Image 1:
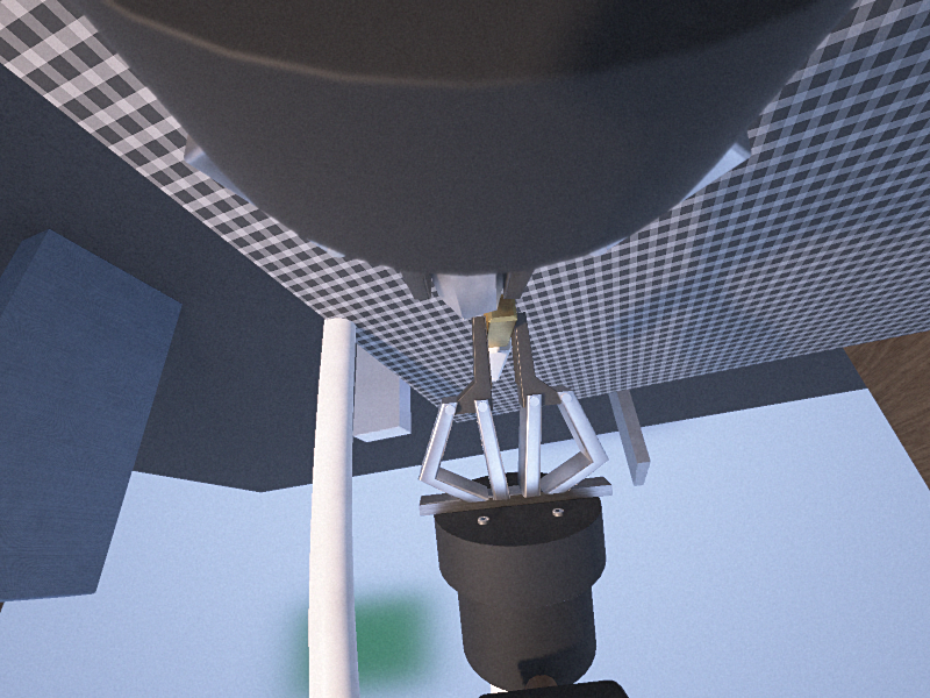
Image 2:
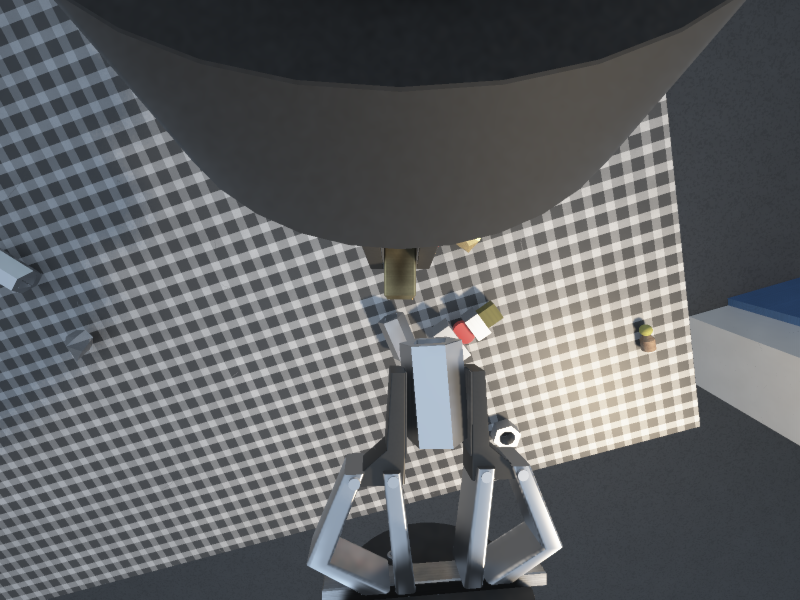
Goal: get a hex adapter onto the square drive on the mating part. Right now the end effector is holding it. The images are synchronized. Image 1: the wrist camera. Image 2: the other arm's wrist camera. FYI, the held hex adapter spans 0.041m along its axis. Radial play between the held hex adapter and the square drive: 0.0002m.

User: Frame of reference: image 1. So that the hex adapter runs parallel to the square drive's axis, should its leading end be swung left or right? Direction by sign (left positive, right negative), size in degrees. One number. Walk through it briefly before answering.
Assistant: Leading end at (472, 288)
10 mm back along its center line: (470, 277)
If it were straight, that would be at (472, 277)
The difference has a component of 2.2 px left
At about 2.72 px/mm, that's 2.2 / 2.72 = 0.8 mm
Its back end leans asin(0.8 / 10) = 5° that way, so its leading end points right
Answer: +5
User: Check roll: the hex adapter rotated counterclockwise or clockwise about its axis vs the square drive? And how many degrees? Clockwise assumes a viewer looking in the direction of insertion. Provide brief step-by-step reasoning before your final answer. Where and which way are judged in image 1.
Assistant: Across its leading end, its midline runs from (441, 296) to (503, 279)
Matched to the square drive, that would run from (440, 292) to (504, 283)
So it's rolled about 9° counterclockwise
Answer: counterclockwise, 9°
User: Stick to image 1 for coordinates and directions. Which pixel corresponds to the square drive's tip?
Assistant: (501, 306)
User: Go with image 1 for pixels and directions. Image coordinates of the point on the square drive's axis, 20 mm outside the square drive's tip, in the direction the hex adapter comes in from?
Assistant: (505, 288)
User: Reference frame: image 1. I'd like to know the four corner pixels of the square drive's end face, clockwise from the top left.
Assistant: (488, 296), (512, 294), (515, 316), (491, 319)
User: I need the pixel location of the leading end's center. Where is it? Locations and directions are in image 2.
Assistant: (430, 341)
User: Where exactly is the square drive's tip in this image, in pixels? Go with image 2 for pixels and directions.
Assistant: (399, 299)
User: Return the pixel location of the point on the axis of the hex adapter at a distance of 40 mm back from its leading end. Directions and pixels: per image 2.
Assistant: (437, 434)
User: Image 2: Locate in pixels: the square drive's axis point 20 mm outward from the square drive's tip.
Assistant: (399, 347)
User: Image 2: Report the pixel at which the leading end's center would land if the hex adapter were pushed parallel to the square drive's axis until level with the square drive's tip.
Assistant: (430, 299)
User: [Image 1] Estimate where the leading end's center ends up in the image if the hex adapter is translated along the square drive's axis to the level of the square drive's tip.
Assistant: (471, 304)
